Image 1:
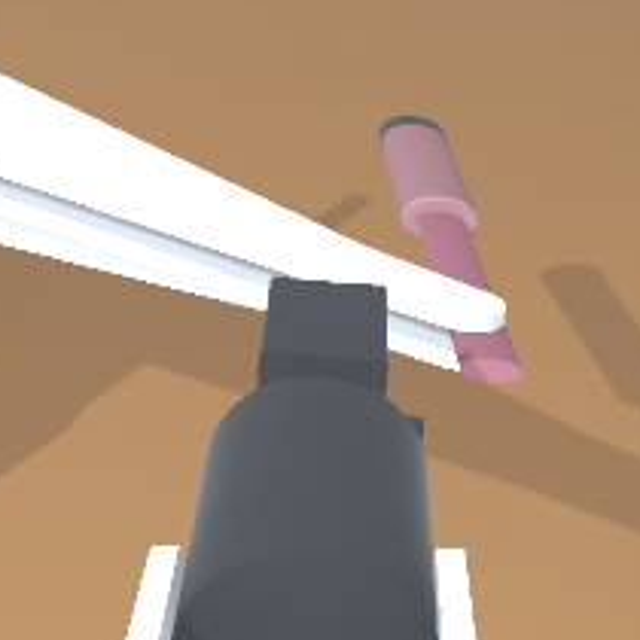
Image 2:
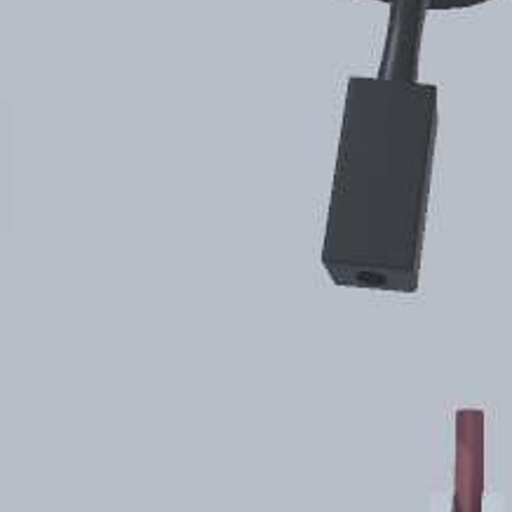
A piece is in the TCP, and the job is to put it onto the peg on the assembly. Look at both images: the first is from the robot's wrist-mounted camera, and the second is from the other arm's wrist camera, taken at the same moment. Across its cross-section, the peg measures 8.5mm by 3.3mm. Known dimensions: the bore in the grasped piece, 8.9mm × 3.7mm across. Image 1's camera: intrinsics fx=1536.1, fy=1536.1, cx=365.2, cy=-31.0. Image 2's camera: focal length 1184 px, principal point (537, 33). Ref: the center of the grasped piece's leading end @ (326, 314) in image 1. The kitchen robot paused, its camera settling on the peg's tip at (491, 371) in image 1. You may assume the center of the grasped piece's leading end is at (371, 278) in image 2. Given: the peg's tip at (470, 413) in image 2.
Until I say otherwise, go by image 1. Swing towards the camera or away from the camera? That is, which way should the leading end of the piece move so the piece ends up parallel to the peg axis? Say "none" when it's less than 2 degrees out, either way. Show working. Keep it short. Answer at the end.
If it were straight, the piece would be seen about 21° from end-on
It's seen about 26° from end-on
Its rear end leans 26 - 21 = 5° away from the camera, so its leading end points towards the camera
Answer: away
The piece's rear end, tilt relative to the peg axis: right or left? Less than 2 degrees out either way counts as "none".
left
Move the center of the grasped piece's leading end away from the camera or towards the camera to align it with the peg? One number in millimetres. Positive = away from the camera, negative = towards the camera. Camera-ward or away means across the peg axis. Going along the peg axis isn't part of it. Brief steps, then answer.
Image 1: leading end at (326, 314), peg at (491, 371)
Image 2: leading end at (371, 278), peg at (470, 413)
Let g be the gap along the axis, d the offset away from image 1's camera, and s the offset to the right in image 1
s ≈ -19.1 mm
In image 1 it looks -12.9 mm out along the axis: 0.42 g + 0.9 d + 0.1 s = -12.9
In image 2 it looks 13.3 mm out along the axis: 0.99 g - 0.03 d - 0.11 s = 13.3
Solving: g = 10.8 mm, d = -17.2 mm
Answer: +17.2
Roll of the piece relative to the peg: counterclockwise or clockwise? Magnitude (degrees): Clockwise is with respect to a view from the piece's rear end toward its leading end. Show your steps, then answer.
Across its leading end, its midline runs from (268, 309) to (384, 318)
Matched to the peg, that would run from (268, 307) to (383, 321)
So it's rolled about 3° counterclockwise
Answer: counterclockwise, 3 degrees
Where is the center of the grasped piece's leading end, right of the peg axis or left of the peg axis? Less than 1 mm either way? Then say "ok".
left
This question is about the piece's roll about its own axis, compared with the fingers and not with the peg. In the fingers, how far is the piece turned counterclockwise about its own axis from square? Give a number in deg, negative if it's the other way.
-4
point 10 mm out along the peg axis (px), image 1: (502, 403)
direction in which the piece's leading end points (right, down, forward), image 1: [0.00, -0.24, 0.97]
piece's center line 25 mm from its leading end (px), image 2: (402, 53)
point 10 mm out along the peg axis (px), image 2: (471, 327)
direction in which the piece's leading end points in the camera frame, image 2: [-0.09, 0.93, -0.36]
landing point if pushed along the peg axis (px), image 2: (365, 385)
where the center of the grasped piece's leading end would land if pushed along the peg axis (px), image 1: (323, 283)
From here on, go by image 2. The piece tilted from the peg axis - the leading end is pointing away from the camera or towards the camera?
away
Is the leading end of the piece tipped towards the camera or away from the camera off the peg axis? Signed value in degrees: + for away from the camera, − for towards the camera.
+3
